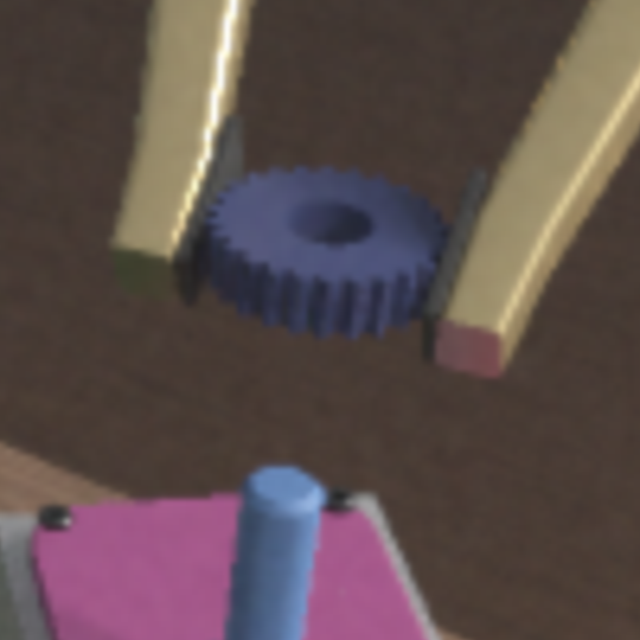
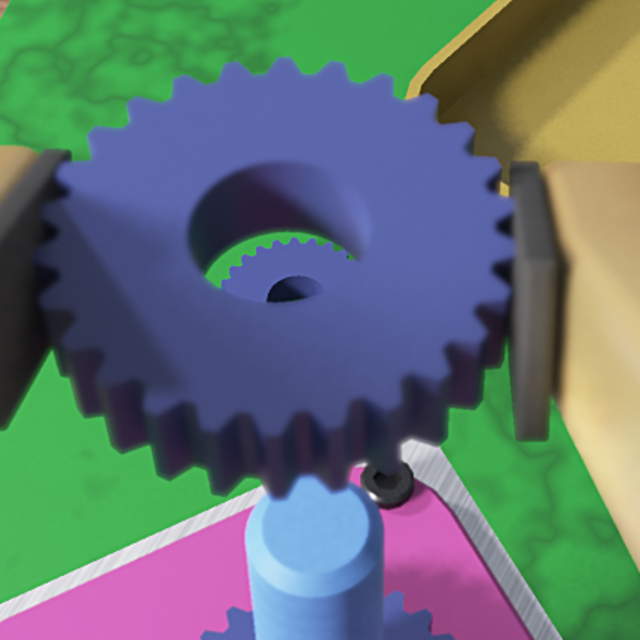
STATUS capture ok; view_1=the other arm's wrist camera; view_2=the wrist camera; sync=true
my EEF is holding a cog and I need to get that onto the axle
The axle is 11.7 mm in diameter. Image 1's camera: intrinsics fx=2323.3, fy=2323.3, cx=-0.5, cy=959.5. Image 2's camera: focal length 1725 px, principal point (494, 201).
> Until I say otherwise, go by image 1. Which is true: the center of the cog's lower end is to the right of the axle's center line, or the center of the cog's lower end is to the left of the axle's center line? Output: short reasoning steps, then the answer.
Bottom at (320, 277), axle at (282, 484)
Gap along the axis ≈ 32.0 mm
Pushed straight on, it lands at (292, 485)
Its miss has a component of 9.9 px to the right
Scale that way ≈ 7.11 px/mm
Offset = 9.9 / 7.11 = 1.4 mm
=> right

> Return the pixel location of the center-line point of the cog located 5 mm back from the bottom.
(326, 242)

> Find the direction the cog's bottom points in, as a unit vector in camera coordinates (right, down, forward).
[-0.04, 0.71, 0.70]

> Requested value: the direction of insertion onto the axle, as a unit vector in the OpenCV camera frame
[-0.03, 0.71, 0.70]

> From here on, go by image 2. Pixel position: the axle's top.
(315, 525)

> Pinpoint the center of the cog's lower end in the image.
(284, 299)

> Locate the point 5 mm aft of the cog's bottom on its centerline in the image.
(281, 254)

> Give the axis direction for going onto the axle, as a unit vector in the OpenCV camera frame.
[-0.06, 0.64, 0.77]

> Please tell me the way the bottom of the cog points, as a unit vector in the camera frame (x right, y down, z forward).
[-0.04, 0.64, 0.77]

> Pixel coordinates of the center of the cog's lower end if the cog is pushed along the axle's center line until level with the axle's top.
(298, 528)
